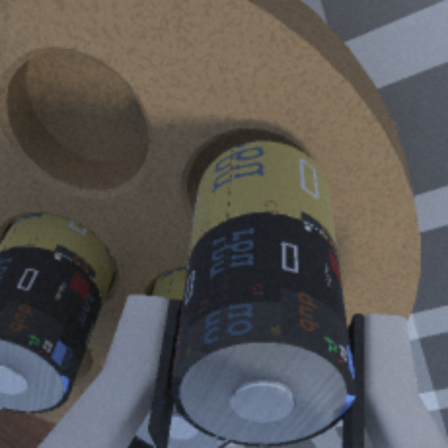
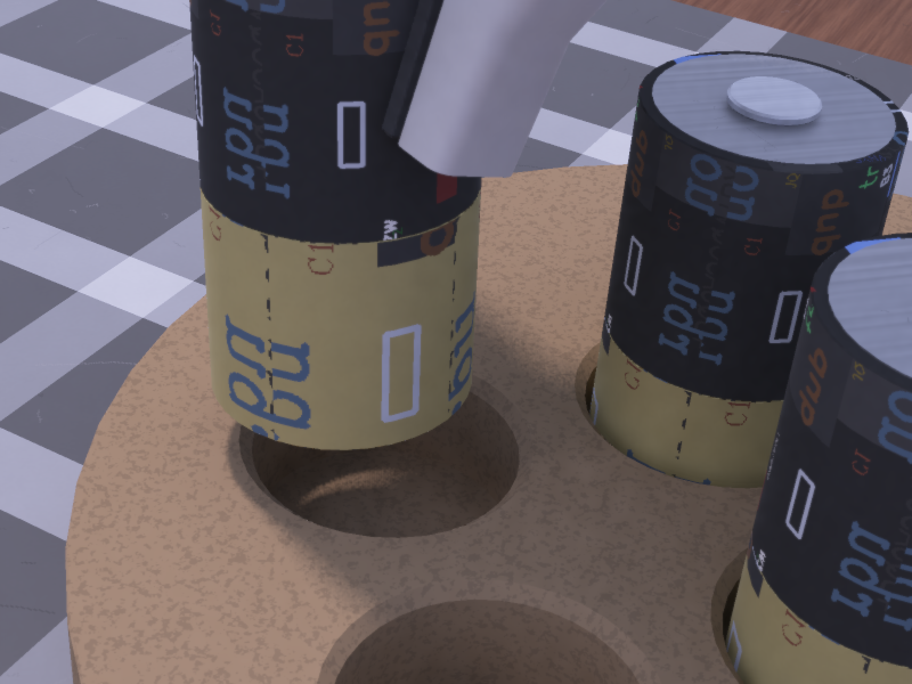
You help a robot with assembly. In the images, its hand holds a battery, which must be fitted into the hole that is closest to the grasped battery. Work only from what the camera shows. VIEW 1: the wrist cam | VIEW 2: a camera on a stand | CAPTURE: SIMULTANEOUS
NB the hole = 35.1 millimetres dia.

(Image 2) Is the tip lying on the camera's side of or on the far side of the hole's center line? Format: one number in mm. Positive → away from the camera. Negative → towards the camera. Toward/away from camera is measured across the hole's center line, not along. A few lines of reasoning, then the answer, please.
Image 2: tip at (342, 375), hole at (387, 438)
Image 1: tip at (263, 203), hole at (251, 198)
Let g be the gap along the axis, d the offset away from image 2's camera, and s the offset to the right in image 2
s ≈ -6.1 mm
In image 2 it looks 7.6 mm out along the axis: 0.78 g + 0.62 d + 0.01 s = 7.6
In image 1 it looks 3.2 mm across the axis (right is positive): 0.87 d - 0.5 s = 3.2
Solving: g = 9.7 mm, d = 0.2 mm
Final answer: 0.2

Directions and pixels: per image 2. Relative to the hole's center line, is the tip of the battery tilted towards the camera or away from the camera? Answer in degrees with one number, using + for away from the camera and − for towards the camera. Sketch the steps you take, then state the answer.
If it were straight, the battery would be seen about 54° from end-on
It's seen about 57° from end-on
Its tail end leans 57 - 54 = 3° away from the camera, so its tip points towards the camera
Final answer: -3

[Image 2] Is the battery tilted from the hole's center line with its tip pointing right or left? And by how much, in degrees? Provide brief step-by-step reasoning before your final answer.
Tip at (342, 375)
30 mm back along its center line: (341, 161)
If it were straight, that would be at (350, 167)
The difference has a component of 9.3 px left
At about 8.61 px/mm, that's 9.3 / 8.61 = 1.1 mm
Its tail end leans asin(1.1 / 30) = 2° that way, so its tip points right
Final answer: right, 2°

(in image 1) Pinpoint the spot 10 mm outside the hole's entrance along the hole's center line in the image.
(248, 220)

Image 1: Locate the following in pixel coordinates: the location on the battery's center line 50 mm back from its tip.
(263, 353)

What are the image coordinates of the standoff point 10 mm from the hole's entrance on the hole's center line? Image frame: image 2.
(390, 376)

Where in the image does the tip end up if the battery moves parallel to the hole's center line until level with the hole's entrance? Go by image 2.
(340, 435)

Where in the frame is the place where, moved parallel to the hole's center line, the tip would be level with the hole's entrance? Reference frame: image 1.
(265, 182)
